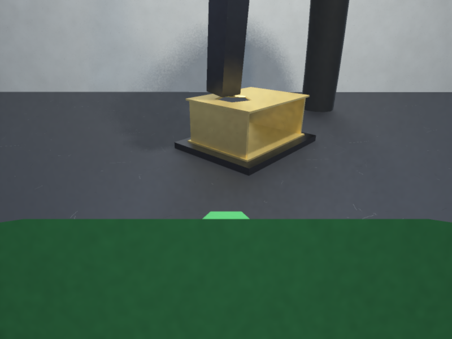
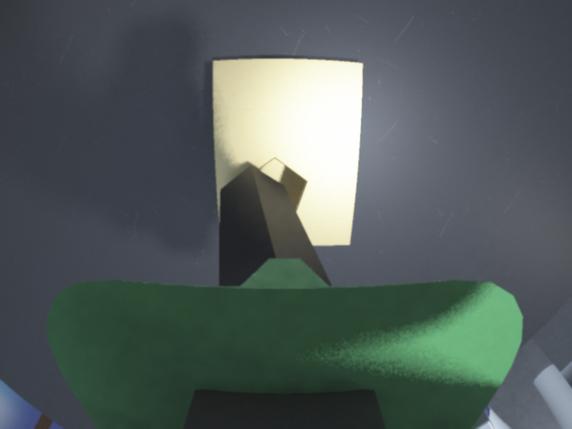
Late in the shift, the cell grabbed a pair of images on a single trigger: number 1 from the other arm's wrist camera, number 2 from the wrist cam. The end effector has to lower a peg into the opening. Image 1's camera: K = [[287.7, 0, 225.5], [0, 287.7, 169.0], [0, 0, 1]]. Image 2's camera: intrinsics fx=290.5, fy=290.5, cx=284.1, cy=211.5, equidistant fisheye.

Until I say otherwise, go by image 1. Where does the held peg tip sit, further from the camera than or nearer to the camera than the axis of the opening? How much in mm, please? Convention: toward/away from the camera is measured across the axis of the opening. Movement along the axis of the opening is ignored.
further, 7.9 mm
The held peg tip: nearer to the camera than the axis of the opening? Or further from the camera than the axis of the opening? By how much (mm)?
further, 7.9 mm
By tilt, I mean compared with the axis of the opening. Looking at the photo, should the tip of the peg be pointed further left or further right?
It should be pointed further right.
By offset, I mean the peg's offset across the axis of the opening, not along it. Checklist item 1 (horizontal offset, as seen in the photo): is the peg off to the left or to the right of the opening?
Left
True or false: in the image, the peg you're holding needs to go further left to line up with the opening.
False
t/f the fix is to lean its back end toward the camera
false
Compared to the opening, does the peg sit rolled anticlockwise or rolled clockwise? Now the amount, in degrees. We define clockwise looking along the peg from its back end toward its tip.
anticlockwise, 1°
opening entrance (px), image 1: (233, 98)
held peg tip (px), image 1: (223, 90)
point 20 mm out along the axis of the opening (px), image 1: (233, 79)
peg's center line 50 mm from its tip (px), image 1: (226, 43)
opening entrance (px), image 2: (274, 191)
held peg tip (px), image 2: (252, 196)
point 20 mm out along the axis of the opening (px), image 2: (274, 201)
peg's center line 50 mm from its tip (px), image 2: (262, 241)
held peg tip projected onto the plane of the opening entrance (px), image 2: (253, 192)
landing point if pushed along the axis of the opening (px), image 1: (223, 97)
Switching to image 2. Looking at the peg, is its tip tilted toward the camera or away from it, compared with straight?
toward
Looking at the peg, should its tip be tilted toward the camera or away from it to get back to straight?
away
